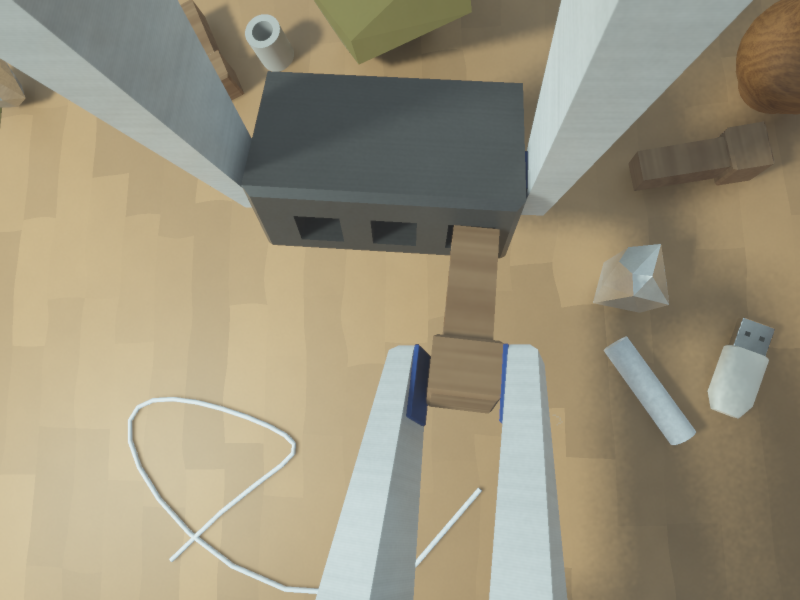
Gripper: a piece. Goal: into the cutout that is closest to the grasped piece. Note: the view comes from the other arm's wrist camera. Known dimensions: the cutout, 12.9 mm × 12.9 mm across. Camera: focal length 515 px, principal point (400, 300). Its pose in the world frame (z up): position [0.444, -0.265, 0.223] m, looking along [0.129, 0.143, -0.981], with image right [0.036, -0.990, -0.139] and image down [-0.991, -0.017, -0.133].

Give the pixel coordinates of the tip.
(474, 238)

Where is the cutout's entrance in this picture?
(469, 238)

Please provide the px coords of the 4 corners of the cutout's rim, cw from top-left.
(448, 224), (495, 227), (488, 250), (444, 247)

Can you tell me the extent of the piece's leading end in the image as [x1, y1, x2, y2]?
[451, 225, 499, 251]

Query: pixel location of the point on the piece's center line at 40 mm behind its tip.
(463, 374)

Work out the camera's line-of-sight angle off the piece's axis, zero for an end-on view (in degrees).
60°

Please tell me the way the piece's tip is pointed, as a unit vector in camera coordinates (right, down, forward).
[0.12, -0.91, 0.39]

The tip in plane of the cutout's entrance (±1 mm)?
yes

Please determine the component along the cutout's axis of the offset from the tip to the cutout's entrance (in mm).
0.5 mm

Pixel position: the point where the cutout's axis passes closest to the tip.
(469, 239)

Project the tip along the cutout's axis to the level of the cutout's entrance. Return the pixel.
(474, 237)

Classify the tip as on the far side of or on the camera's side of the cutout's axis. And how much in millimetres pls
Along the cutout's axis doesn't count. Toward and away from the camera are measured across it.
camera's side, 0.5 mm

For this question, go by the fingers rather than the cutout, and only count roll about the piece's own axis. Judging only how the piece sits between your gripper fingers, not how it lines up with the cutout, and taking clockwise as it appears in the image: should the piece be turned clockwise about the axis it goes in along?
No

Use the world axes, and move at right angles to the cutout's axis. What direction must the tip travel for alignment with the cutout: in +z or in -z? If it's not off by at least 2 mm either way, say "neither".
neither

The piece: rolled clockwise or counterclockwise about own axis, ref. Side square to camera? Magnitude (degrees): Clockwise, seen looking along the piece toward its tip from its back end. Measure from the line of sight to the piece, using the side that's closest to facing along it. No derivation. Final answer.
clockwise, 4°

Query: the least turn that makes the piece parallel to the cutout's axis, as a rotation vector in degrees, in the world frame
[1, 0, 3]

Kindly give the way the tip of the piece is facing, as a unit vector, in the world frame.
[0.96, -0.05, -0.28]

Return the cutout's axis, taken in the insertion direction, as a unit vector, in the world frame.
[0.96, 0.00, -0.27]

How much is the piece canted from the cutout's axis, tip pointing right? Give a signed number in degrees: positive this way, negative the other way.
3

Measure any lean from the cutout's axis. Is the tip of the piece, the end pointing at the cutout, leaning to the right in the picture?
Yes
